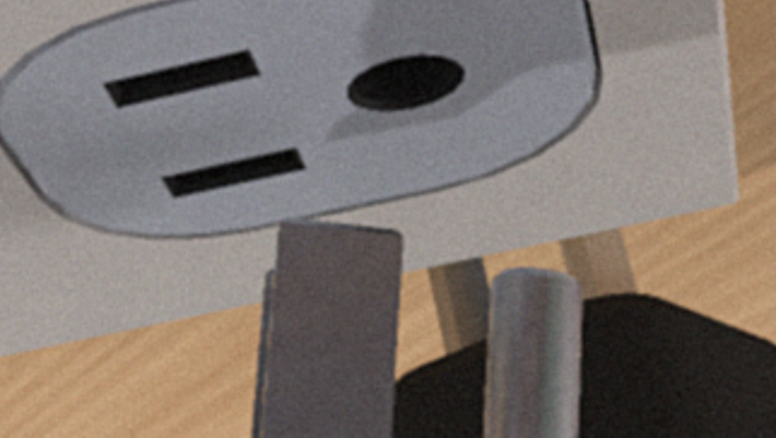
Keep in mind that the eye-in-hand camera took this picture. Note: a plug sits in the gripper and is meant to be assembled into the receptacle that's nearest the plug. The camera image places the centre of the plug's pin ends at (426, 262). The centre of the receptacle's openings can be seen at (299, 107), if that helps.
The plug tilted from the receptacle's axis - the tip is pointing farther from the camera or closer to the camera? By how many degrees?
closer, 9 degrees

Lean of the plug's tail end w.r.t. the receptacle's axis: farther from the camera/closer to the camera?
farther

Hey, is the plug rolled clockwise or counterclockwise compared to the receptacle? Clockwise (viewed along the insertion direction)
clockwise

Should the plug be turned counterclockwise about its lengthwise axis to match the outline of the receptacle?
yes

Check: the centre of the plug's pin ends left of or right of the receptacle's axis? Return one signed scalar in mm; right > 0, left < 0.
+5.0

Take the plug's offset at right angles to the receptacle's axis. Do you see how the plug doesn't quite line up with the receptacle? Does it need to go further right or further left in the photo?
It needs to go further left.

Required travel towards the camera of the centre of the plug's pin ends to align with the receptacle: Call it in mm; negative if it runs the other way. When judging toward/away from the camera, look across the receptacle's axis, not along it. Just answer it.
+4.0

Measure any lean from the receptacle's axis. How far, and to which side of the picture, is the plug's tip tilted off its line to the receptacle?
15° to the right

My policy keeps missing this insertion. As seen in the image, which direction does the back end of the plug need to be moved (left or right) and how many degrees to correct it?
Right, 15 degrees

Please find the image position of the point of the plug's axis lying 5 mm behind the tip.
(420, 355)

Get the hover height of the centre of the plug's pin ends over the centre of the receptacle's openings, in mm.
8.5 mm

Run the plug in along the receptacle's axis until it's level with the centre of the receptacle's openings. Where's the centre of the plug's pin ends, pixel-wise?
(395, 122)

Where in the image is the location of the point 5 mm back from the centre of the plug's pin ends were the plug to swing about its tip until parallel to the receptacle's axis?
(445, 350)
